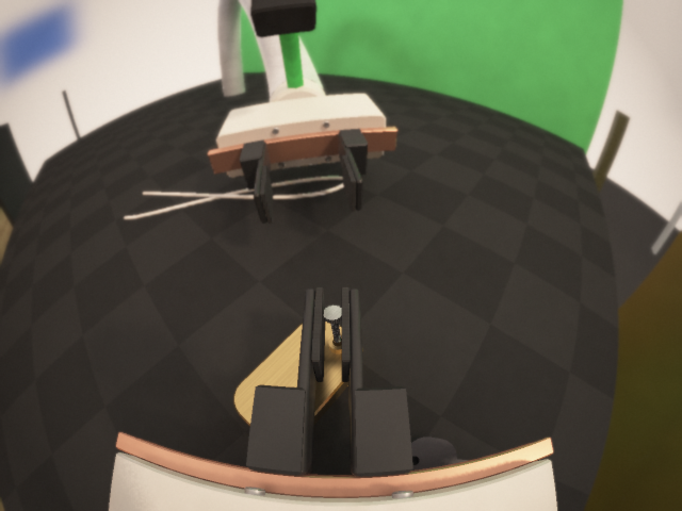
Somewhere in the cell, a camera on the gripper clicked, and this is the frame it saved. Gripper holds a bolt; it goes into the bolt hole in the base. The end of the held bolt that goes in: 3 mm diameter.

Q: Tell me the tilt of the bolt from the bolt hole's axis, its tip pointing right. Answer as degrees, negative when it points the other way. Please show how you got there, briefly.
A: Tip at (337, 340)
10 mm back along its center line: (334, 324)
If it were straight, that would be at (337, 327)
The difference has a component of 2.4 px left
At about 2.74 px/mm, that's 2.4 / 2.74 = 0.9 mm
Its back end leans asin(0.9 / 10) = 5° that way, so its tip points right
Final answer: 5
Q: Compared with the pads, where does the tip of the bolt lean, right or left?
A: right
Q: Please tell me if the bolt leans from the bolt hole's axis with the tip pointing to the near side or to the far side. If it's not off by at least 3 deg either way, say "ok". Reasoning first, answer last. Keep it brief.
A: If it were straight, the bolt would be seen about 27° from end-on
It's seen about 37° from end-on
Its back end leans 37 - 27 = 10° to the far side, so its tip points to the near side
Final answer: near side
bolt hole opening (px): (337, 341)
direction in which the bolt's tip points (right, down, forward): [0.09, 0.81, 0.57]
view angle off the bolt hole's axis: 26 deg
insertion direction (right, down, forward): [0.00, 0.70, 0.71]
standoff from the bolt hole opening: 2.6 mm
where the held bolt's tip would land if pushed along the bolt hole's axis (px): (337, 343)
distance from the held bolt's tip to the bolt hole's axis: 0.5 mm
